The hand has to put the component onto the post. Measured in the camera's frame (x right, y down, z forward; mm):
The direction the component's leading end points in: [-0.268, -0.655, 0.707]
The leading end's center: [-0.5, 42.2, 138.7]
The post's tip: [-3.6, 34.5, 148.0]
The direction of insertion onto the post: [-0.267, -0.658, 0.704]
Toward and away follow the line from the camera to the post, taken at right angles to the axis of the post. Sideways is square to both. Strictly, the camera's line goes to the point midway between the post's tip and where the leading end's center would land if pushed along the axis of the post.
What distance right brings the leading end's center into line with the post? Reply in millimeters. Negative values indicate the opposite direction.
0.1
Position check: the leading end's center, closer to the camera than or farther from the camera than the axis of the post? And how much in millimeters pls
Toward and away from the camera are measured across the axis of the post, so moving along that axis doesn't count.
closer, 0.7 mm
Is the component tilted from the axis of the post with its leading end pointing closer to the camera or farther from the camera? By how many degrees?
farther, 0.2 deg
